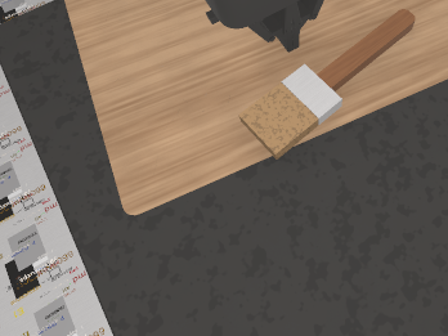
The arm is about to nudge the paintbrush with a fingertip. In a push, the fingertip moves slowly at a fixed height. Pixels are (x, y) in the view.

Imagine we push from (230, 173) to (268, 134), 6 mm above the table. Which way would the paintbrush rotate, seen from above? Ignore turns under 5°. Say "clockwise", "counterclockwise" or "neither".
neither
